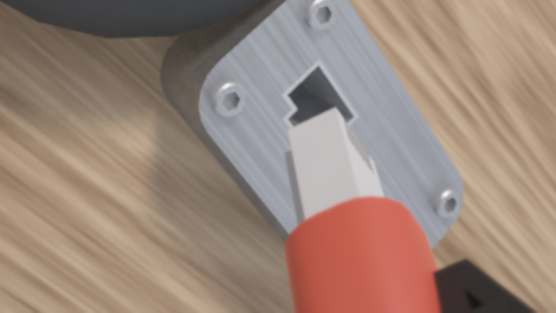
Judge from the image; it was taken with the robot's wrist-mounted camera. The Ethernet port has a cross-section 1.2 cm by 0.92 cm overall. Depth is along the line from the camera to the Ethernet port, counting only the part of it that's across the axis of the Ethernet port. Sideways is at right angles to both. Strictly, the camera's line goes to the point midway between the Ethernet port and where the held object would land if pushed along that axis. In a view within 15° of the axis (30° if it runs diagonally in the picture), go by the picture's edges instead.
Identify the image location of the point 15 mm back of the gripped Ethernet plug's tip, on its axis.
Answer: [356, 243]
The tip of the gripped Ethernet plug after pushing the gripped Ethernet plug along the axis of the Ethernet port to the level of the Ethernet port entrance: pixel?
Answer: [242, 88]
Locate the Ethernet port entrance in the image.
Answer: [321, 106]
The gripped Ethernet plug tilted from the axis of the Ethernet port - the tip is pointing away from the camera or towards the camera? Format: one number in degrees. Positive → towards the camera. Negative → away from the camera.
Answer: -1
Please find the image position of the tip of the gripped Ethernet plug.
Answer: [331, 144]
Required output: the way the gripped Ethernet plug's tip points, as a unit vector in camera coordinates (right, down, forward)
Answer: [-0.13, -0.56, 0.82]
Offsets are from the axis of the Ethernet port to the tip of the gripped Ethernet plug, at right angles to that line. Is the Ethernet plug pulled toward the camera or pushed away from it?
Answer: pulled
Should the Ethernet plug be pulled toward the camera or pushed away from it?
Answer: pushed
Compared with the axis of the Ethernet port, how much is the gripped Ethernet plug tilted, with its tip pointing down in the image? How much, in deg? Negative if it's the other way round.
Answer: -31
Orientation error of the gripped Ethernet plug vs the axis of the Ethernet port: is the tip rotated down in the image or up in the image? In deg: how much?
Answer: 31° up
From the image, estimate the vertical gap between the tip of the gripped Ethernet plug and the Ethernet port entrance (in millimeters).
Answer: 26
